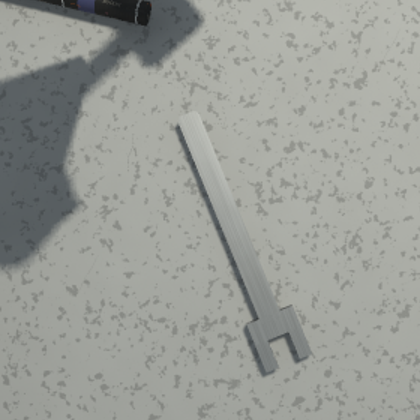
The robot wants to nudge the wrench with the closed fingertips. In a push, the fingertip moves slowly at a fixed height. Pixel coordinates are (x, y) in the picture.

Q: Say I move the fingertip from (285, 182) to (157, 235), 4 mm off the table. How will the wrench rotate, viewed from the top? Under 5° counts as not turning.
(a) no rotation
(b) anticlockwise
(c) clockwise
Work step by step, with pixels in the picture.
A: In the picture, it goes mostly left.
The center of mass is at (242, 249).
The push's line passes above the center of mass.
Pushing left, above the center of mass, turns it counterclockwise.
Answer: b
